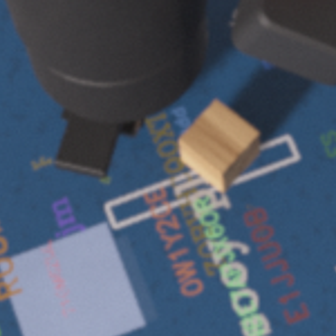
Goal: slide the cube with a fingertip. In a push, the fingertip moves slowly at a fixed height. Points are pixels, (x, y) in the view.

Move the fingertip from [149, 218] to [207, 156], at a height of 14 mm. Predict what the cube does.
It slides along with almost no turn.
